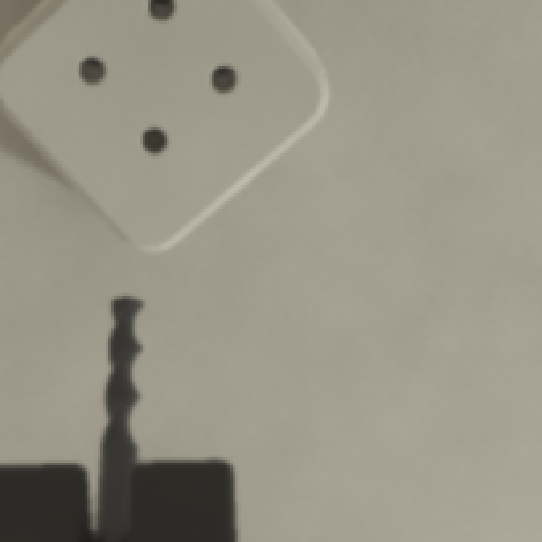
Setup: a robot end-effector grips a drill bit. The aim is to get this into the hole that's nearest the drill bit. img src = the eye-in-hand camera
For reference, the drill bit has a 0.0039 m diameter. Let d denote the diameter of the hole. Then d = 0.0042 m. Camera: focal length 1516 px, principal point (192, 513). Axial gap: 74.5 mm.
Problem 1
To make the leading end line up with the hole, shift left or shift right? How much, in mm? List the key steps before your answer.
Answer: Leading end at (128, 303), hole at (153, 141)
Gap along the axis ≈ 74.5 mm
Pushed straight in, it lands at (141, 143)
Its miss has a component of 12.3 px left
Scale that way ≈ 6.26 px/mm
Offset = 12.3 / 6.26 = 2.0 mm
Final answer: 2.0 mm right
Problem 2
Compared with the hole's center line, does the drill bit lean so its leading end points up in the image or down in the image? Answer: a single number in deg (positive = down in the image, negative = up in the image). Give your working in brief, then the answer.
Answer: Leading end at (128, 303)
30 mm back along its center line: (119, 451)
If it were straight, that would be at (119, 407)
The difference has a component of 45.5 px down in the image
At about 9.15 px/mm, that's 45.5 / 9.15 = 5.0 mm
Its tail end leans asin(5.0 / 30) = 10° that way, so its leading end points up in the image
Final answer: -10
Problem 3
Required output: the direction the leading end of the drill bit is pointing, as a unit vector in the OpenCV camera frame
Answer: [-0.01, -0.61, 0.80]
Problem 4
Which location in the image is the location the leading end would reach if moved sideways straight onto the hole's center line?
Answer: (144, 299)
